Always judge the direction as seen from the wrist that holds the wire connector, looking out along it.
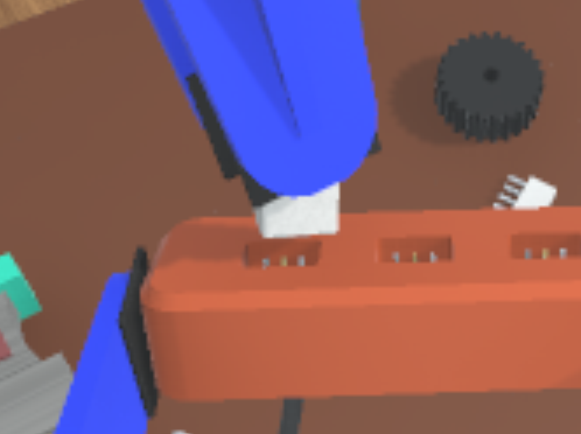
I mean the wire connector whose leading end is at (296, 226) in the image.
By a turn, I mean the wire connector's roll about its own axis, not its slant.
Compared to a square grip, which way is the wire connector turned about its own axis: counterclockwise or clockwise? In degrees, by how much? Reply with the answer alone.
clockwise, 11.4°
